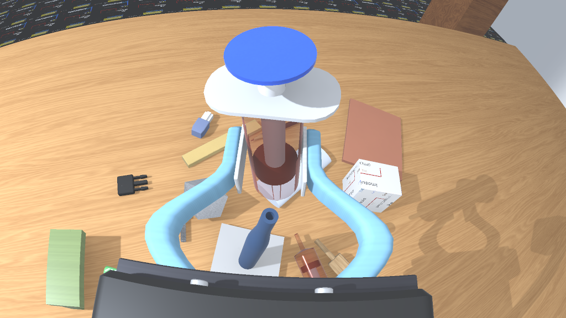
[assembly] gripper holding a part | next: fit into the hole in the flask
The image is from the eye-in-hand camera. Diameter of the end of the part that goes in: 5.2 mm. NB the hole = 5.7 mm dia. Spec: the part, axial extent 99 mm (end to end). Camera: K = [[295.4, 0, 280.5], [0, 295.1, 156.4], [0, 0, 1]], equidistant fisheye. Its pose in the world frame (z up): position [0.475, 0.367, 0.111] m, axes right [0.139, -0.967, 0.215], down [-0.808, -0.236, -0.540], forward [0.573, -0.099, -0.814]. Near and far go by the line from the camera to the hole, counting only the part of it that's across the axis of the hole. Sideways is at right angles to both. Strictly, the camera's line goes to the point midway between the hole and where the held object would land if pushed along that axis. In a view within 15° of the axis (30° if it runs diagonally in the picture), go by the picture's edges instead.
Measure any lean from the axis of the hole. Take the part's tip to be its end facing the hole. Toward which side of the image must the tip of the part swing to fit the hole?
Left
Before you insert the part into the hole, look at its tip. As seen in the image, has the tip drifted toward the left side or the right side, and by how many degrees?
The right side, 12 degrees
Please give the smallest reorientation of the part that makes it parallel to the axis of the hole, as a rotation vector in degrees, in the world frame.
[13, 3, 0]
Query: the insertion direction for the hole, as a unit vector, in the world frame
[0.00, 0.00, -1.00]
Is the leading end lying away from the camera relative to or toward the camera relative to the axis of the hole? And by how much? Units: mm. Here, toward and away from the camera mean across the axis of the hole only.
4 mm away
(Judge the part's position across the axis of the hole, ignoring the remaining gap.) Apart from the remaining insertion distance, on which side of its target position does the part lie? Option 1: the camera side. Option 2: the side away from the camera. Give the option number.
2
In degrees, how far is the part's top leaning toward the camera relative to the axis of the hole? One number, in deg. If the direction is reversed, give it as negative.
6
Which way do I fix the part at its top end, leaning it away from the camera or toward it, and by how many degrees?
Away from the camera, 6°
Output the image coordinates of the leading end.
(276, 197)
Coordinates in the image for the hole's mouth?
(270, 215)
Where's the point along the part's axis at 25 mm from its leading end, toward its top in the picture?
(275, 176)
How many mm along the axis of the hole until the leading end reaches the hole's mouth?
19 mm
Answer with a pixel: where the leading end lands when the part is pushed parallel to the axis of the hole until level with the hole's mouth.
(270, 210)
